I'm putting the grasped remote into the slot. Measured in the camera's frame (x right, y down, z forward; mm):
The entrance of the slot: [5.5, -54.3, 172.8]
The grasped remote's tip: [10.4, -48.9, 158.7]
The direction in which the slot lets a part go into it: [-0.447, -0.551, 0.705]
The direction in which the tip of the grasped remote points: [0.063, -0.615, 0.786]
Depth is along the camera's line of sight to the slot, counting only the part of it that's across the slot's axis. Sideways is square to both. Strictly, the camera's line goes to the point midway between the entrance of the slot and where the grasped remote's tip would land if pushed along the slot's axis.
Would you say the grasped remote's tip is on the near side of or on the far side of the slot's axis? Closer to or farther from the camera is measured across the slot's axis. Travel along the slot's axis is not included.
Near side
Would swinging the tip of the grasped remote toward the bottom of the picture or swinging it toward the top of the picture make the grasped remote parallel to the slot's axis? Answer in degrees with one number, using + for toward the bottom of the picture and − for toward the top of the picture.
+18
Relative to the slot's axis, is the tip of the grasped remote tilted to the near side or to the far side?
Far side
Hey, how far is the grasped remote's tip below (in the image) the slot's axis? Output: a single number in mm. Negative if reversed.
-2.2
